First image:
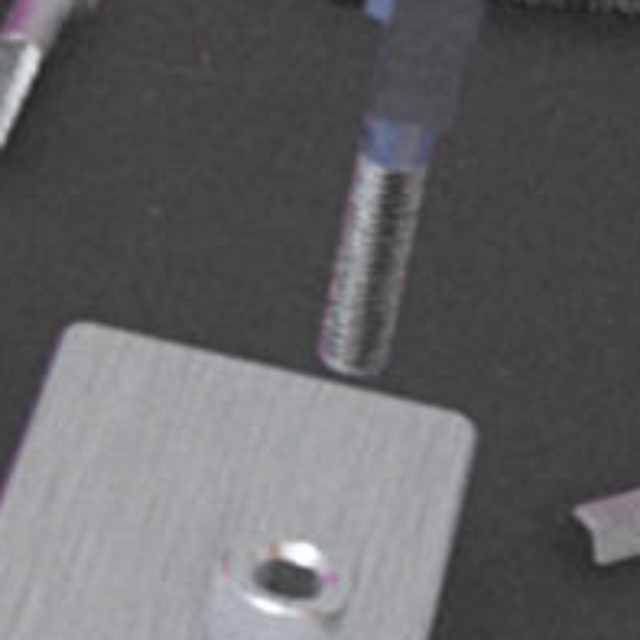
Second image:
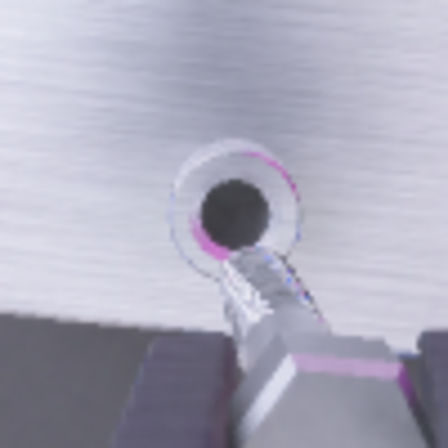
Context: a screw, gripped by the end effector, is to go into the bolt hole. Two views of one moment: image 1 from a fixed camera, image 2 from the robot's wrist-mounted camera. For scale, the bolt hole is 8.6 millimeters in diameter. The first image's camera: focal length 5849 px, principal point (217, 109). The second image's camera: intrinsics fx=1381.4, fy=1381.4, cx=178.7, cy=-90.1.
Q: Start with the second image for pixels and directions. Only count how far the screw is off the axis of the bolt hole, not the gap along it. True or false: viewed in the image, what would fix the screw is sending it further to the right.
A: False
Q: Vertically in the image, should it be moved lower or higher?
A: Higher
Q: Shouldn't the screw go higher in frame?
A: Yes
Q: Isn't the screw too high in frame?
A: No
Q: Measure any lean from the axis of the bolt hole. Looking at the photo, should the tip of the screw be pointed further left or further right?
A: It should be pointed further right.
